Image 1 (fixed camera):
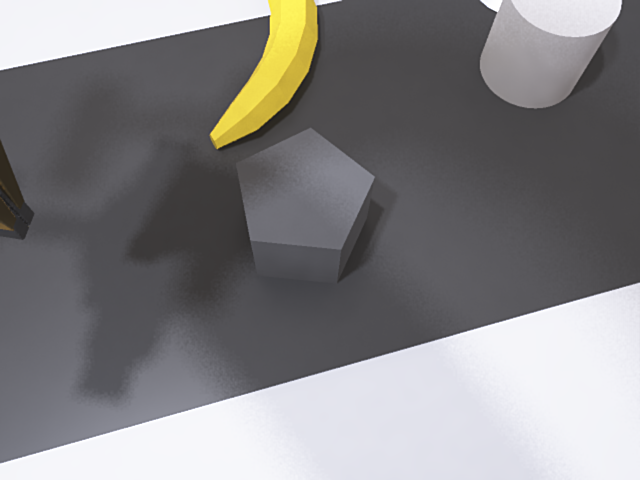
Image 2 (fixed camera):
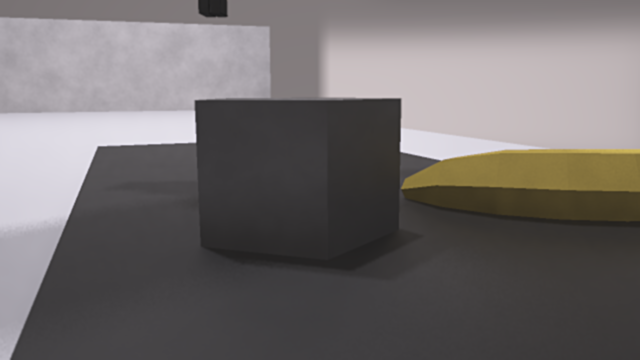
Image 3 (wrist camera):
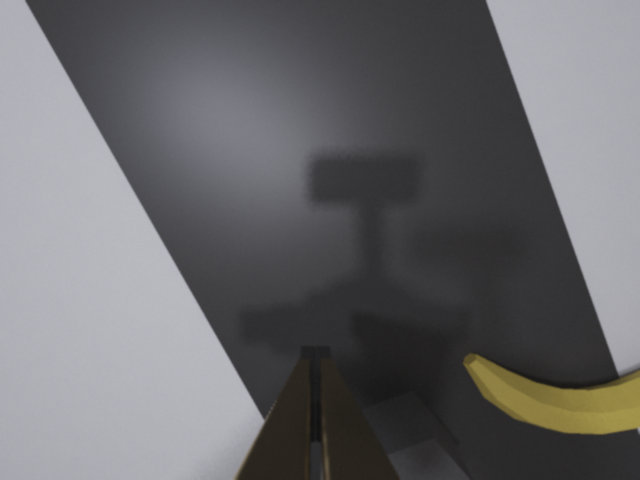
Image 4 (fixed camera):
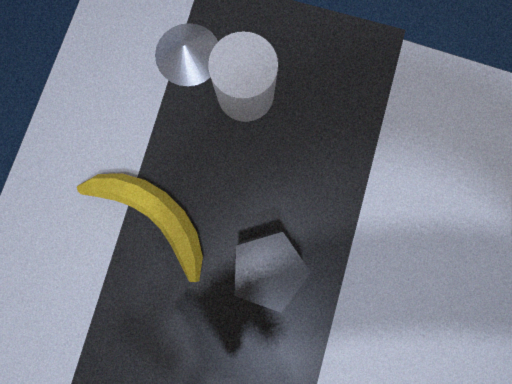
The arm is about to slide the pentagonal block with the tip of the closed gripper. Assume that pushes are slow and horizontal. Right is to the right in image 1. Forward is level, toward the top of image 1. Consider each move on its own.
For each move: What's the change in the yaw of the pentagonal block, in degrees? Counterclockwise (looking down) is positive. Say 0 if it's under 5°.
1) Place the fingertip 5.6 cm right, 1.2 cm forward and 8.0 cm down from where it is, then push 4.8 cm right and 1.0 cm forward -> 23
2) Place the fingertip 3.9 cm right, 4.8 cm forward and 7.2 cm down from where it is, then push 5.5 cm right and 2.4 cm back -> 15
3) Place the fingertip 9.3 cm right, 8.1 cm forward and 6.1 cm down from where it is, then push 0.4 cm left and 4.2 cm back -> 34
